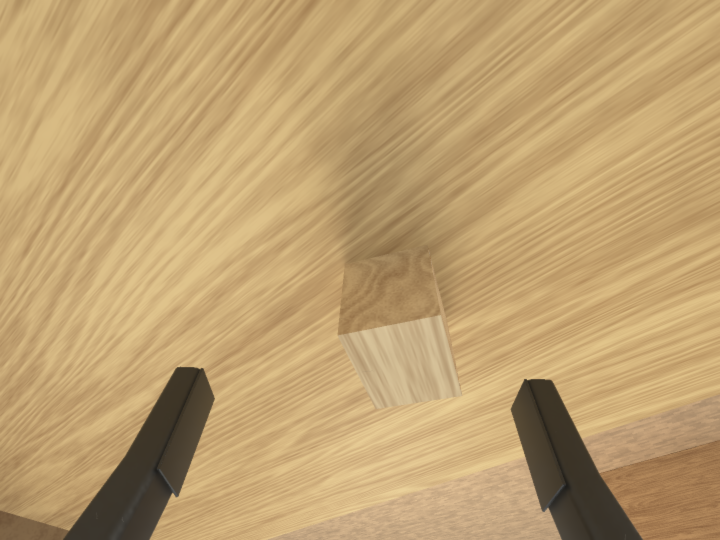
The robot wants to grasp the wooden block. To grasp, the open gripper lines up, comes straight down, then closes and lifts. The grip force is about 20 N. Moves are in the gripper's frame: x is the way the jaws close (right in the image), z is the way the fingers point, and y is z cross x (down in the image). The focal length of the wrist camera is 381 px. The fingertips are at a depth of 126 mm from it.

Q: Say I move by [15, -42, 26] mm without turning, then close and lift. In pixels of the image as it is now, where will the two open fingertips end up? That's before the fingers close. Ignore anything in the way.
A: [252, 236] and [574, 246]

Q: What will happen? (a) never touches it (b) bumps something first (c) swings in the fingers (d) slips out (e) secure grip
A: a

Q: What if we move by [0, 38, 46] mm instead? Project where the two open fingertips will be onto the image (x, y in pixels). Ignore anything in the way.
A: [259, 350] and [467, 356]

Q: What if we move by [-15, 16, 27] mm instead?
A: [205, 350] and [450, 358]
